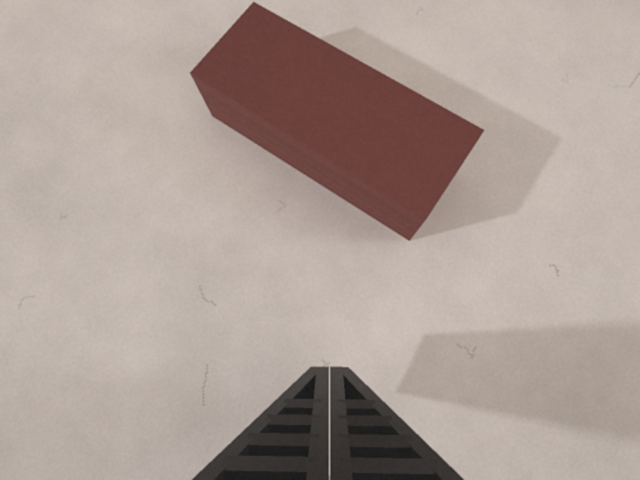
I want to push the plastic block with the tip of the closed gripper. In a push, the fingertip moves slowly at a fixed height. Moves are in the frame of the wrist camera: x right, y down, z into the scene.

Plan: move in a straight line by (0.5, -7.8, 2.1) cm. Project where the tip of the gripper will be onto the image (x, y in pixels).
(342, 129)

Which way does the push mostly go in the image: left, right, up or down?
up

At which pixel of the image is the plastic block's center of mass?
(332, 122)

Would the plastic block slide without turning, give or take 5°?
No

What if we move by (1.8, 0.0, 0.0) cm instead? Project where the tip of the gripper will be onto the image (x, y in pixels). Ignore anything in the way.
(396, 395)

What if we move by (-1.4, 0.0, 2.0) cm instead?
(284, 370)
